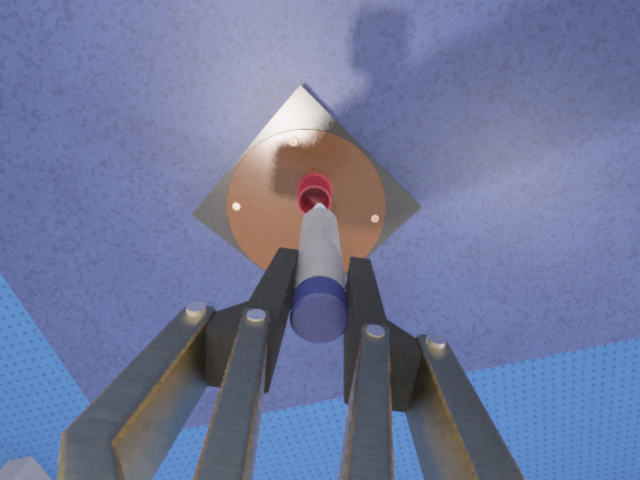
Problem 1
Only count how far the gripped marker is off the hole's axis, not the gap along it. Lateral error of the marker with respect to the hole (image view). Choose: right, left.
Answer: Right

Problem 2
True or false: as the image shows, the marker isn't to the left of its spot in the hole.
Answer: True

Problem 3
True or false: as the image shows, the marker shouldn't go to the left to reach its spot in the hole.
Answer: False
